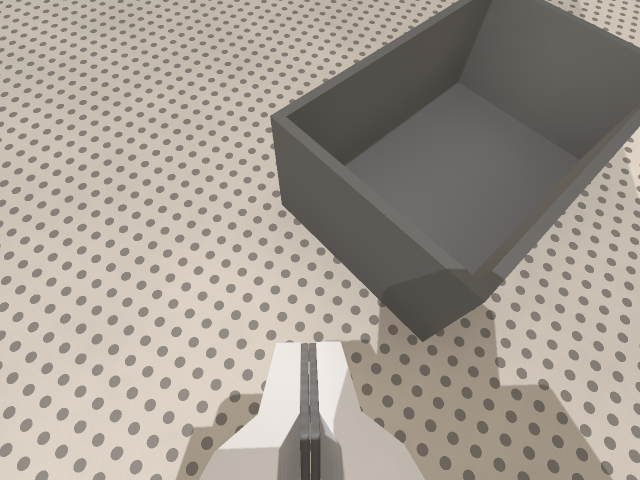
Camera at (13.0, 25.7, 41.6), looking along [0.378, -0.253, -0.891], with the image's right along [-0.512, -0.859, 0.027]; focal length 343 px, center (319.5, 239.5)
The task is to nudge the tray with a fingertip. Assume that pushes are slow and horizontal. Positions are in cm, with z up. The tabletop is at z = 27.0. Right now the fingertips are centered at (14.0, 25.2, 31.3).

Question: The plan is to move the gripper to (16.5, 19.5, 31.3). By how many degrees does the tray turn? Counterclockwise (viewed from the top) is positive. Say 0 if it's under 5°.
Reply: 0
